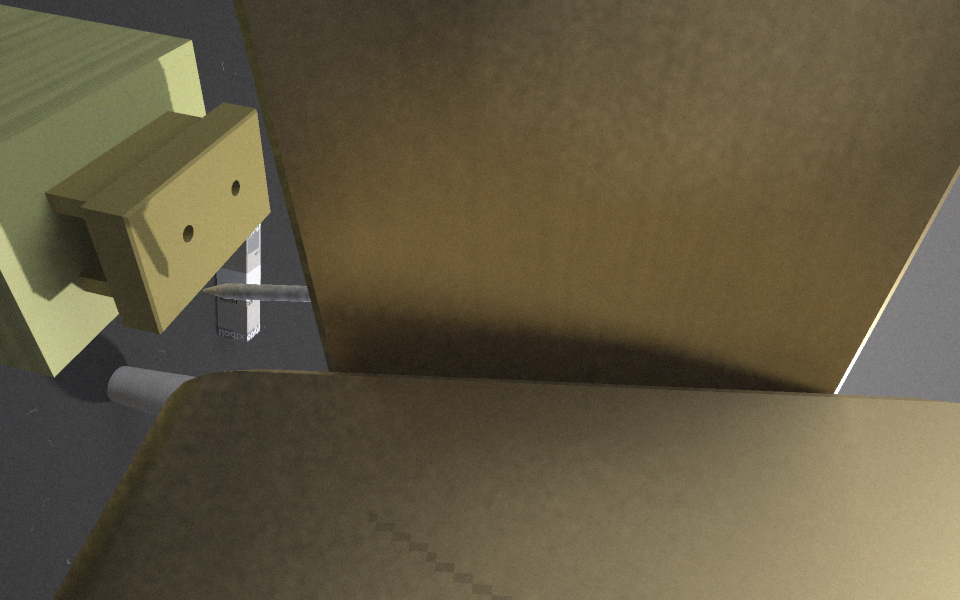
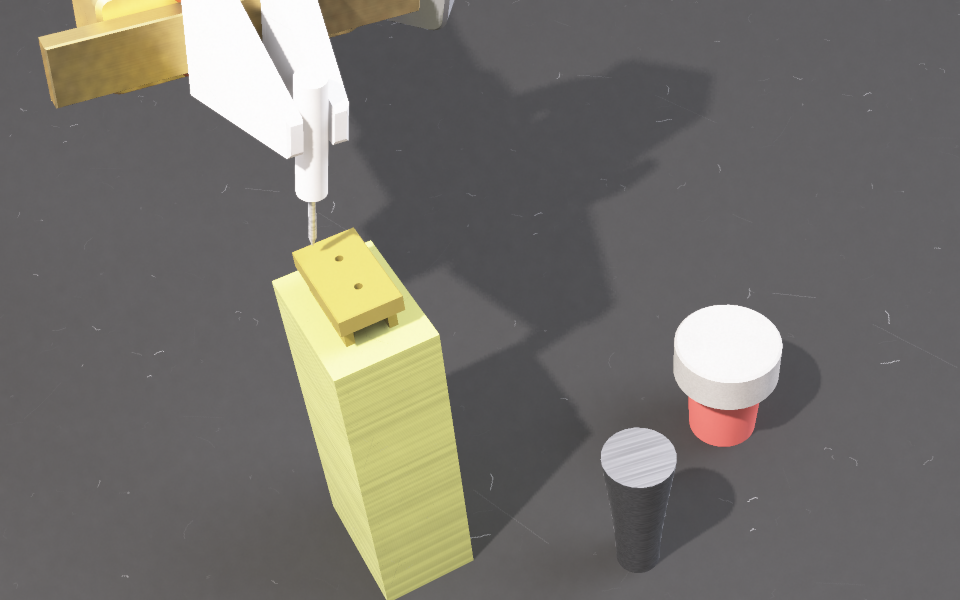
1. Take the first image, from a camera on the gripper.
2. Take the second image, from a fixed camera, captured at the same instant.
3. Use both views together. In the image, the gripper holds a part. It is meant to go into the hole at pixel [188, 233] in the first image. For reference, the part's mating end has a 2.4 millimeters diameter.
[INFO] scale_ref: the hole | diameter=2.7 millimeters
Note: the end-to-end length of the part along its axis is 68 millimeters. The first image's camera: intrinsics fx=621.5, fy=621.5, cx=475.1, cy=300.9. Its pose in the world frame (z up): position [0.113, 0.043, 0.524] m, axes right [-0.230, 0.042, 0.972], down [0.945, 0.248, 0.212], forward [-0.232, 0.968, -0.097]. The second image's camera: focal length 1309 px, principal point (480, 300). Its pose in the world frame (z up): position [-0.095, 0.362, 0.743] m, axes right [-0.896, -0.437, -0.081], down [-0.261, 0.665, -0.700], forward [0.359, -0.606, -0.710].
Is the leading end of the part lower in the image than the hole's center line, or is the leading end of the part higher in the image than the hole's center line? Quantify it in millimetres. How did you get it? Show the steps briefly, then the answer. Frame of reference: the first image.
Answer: Tip at (203, 290), hole at (188, 233)
Gap along the axis ≈ 4.4 mm
Pushed straight in, it lands at (176, 284)
Its miss has a component of 51.8 px toward the bottom of the picture
Scale that way ≈ 6.59 px/mm
Offset = 51.8 / 6.59 = 7.9 mm
Answer: 7.9 mm lower
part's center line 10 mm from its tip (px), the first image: (268, 292)
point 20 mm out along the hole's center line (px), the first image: (312, 260)
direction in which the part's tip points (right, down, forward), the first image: [-1.00, -0.04, 0.07]
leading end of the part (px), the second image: (312, 245)
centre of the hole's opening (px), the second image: (339, 258)
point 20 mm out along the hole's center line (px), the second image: (328, 209)
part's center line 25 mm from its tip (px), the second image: (311, 186)
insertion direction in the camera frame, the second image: [0.08, 0.70, 0.71]
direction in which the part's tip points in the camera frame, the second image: [-0.09, 0.65, 0.75]
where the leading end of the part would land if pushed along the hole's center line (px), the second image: (315, 255)
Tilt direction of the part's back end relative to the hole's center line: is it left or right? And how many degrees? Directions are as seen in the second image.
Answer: 9° right
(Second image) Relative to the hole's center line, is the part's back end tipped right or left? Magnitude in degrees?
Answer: 9° right
